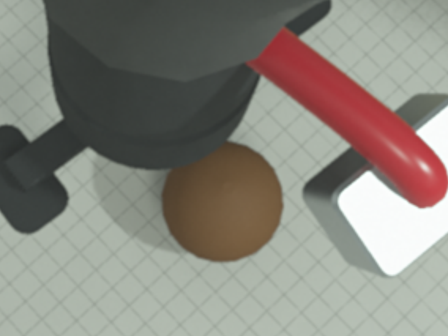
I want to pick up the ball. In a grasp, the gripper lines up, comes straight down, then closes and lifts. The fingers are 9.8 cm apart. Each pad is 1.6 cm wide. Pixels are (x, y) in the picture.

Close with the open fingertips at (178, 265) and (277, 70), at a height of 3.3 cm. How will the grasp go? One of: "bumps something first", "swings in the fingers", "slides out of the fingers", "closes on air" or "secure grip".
secure grip
